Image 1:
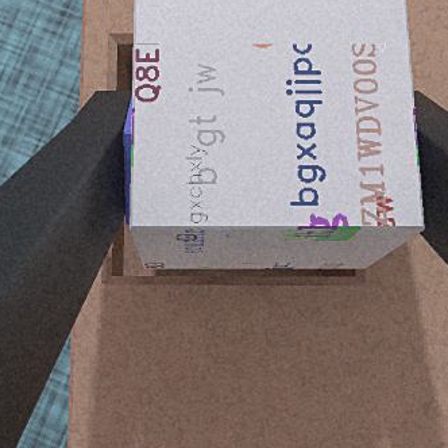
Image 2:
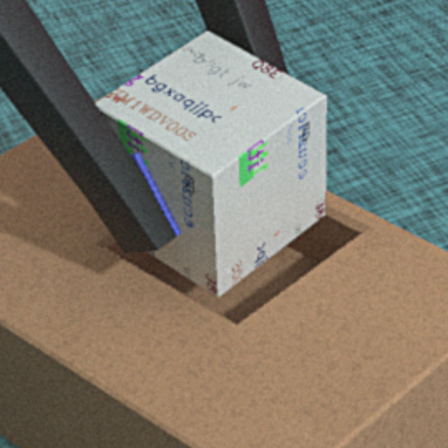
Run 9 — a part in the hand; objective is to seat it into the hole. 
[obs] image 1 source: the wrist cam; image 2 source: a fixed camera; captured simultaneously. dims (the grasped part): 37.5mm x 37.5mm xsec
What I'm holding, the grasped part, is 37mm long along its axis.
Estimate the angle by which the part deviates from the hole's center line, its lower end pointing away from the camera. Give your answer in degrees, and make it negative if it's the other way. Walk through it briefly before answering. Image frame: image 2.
Lower end at [215, 220]
30 mm back along its center line: [210, 123]
If it were straight, that would be at [207, 117]
The difference has a component of 6.6 px towards the camera
At about 2.45 px/mm, that's 6.6 / 2.45 = 2.7 mm
Its upper end leans asin(2.7 / 30) = 5° that way, so its lower end points away from the camera
=> 5

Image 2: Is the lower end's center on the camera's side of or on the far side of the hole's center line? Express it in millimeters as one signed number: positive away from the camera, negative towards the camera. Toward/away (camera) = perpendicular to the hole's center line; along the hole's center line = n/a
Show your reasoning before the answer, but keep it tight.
Lower end at [215, 220], hole at [233, 235]
Gap along the axis ≈ 5.4 mm
Pushed straight in, it lands at [216, 238]
Its miss has a component of 1.5 px towards the camera
Scale that way ≈ 2.55 px/mm
Offset = 1.5 / 2.55 = 0.6 mm
=> -0.6
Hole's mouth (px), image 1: [232, 154]
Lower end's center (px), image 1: [252, 162]
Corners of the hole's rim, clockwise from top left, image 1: [116, 41], [349, 39], [357, 276], [110, 275]
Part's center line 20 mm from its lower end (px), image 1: [261, 128]
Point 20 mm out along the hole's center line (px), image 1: [233, 130]
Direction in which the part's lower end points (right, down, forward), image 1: [0.00, 0.28, 0.96]
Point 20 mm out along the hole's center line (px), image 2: [229, 168]
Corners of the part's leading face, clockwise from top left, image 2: [104, 225], [212, 148], [325, 215], [218, 298]
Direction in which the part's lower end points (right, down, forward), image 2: [-0.02, 0.76, 0.65]
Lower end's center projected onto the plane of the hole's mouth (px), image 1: [251, 167]

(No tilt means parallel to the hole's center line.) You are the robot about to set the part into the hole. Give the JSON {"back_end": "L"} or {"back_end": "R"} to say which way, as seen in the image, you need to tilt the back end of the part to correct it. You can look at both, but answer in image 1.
{"back_end": "L"}
